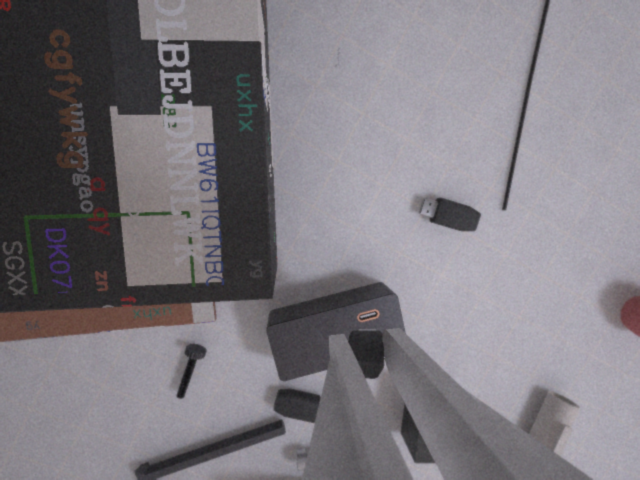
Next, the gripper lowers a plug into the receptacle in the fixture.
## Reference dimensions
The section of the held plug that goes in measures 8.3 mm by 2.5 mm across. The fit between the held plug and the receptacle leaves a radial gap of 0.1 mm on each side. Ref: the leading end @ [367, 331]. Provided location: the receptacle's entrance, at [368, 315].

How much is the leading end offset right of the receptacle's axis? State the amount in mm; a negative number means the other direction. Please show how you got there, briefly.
Leading end at [367, 331], receptacle at [368, 315]
Gap along the axis ≈ 16.1 mm
Pushed straight in, it lands at [359, 317]
Its miss has a component of 9.3 px left
Scale that way ≈ 2.26 px/mm
Offset = 9.3 / 2.26 = 4.1 mm
Final answer: -4.1
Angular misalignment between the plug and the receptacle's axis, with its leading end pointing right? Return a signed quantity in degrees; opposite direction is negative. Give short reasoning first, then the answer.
Leading end at [367, 331]
20 mm back along its center line: [365, 356]
If it were straight, that would be at [380, 354]
The difference has a component of 15.3 px left
At about 2.95 px/mm, that's 15.3 / 2.95 = 5.2 mm
Its tail end leans asin(5.2 / 20) = 15° that way, so its leading end points right
Final answer: +15
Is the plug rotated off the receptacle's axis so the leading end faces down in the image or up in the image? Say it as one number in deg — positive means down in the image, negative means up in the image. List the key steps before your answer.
Leading end at [367, 331]
20 mm back along its center line: [365, 356]
If it were straight, that would be at [380, 354]
The difference has a component of 2.6 px down in the image
At about 2.85 px/mm, that's 2.6 / 2.85 = 0.9 mm
Its tail end leans asin(0.9 / 20) = 3° that way, so its leading end points up in the image
Final answer: -3
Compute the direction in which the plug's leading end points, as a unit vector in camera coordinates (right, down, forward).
[0.17, -0.17, 0.97]
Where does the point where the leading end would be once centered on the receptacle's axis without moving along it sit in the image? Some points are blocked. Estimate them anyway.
[377, 329]
